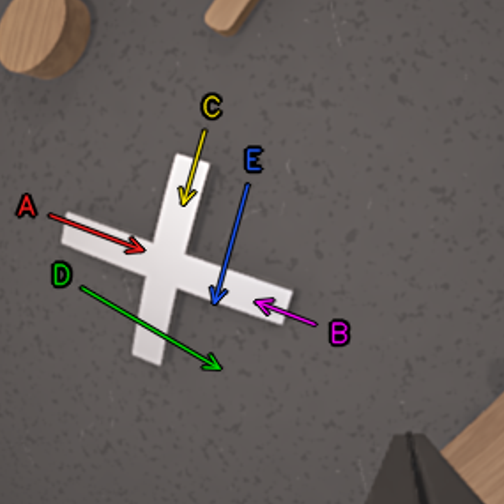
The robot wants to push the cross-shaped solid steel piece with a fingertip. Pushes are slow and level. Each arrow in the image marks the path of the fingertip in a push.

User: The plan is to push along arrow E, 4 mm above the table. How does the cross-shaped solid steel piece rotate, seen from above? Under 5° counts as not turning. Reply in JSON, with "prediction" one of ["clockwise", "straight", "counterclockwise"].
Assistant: {"prediction": "clockwise"}
